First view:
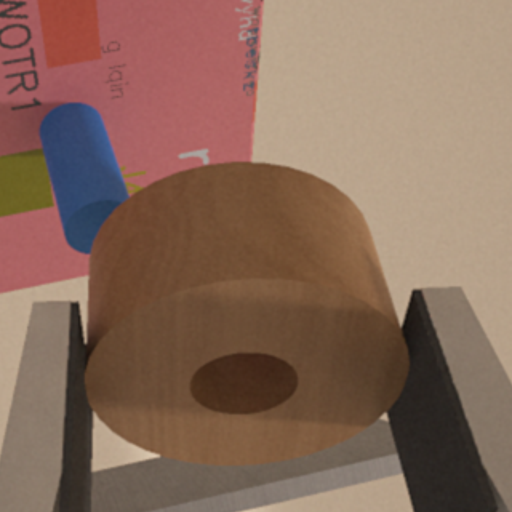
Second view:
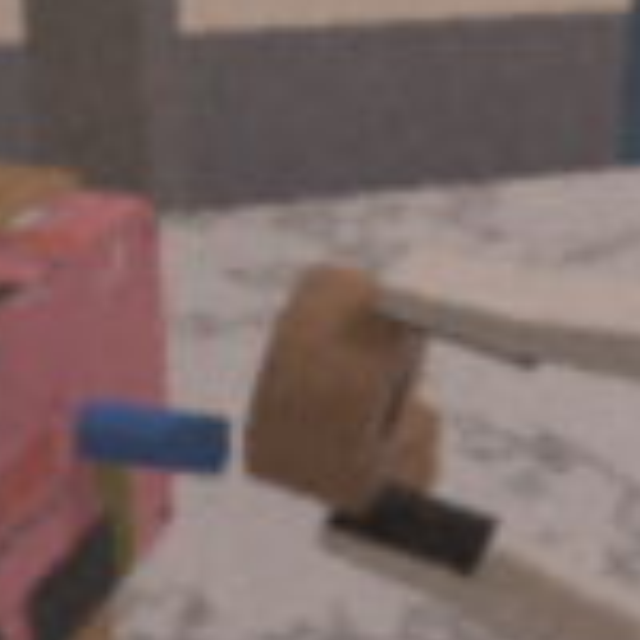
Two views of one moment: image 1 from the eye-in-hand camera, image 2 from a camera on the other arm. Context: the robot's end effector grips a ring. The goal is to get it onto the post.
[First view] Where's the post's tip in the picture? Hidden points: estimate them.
[101, 228]
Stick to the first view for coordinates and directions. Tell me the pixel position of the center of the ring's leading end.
[228, 267]
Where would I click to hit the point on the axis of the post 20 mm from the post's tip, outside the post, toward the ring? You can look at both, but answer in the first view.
[132, 333]
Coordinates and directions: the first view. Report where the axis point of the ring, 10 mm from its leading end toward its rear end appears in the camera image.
[235, 324]
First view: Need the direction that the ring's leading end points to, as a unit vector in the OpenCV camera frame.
[0.02, -0.70, 0.72]
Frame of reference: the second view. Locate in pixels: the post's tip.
[220, 447]
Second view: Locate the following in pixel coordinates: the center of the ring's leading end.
[286, 370]
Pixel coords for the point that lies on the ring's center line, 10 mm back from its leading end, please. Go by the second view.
[342, 389]
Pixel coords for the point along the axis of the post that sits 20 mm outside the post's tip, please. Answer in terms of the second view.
[332, 461]
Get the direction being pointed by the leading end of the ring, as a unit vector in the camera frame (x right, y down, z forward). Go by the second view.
[-0.94, -0.33, 0.02]
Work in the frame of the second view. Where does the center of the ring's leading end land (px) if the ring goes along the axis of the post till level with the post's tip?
[218, 361]
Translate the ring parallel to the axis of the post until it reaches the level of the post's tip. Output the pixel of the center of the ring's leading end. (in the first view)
[203, 210]
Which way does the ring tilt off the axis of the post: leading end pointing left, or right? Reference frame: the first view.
right
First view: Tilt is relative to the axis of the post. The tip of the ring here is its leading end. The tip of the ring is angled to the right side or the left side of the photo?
It is angled to the right side.
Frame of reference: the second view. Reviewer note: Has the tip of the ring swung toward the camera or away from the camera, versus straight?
The tip has swung 5° toward the camera.
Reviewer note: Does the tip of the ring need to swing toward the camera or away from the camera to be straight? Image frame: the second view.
The tip needs to swing 5° away from the camera.
